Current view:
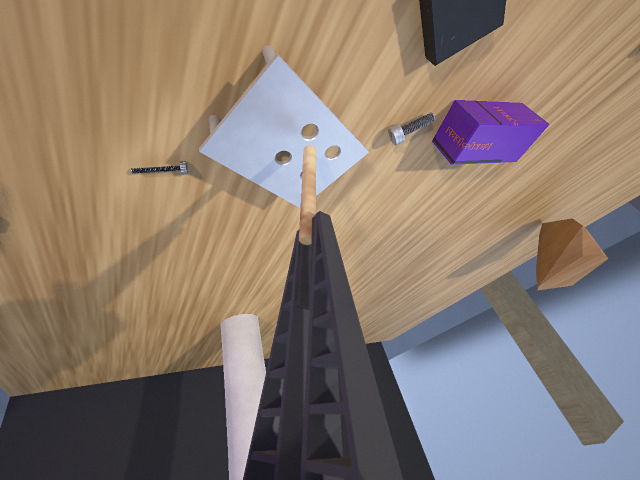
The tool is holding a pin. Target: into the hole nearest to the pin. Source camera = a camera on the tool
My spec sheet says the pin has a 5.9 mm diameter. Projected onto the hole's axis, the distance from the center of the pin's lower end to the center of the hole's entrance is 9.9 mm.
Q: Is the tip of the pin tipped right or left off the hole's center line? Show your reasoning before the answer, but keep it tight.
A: Tip at (310, 150)
30 mm back along its center line: (308, 199)
If it were straight, that would be at (328, 197)
The difference has a component of 19.9 px left
At about 2.54 px/mm, that's 19.9 / 2.54 = 7.8 mm
Its rear end leans asin(7.8 / 30) = 15° that way, so its tip points right
So: right
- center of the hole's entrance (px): (309, 132)
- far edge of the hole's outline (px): (312, 139)
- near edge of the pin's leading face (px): (307, 144)
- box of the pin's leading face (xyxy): [303, 144, 316, 155]
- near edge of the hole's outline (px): (307, 125)
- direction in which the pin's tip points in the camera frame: [0.00, -0.83, 0.55]
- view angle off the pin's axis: 38 degrees
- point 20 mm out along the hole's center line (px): (321, 159)
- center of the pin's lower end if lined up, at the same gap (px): (315, 145)
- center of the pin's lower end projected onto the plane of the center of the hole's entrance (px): (304, 137)
